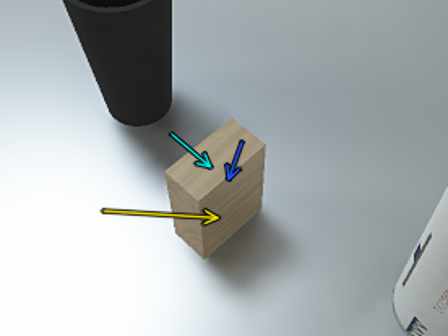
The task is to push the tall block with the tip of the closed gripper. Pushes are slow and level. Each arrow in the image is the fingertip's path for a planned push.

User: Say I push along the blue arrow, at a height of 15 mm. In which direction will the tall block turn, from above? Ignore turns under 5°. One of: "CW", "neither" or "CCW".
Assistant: neither
